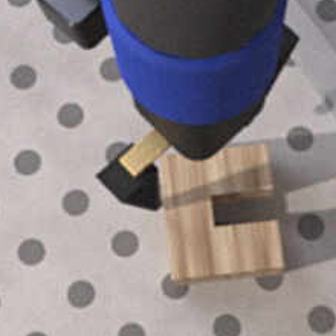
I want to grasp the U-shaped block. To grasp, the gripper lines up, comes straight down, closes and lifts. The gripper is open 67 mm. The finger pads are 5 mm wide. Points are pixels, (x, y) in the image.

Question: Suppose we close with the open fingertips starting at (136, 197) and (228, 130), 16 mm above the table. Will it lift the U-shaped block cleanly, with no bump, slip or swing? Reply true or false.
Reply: false
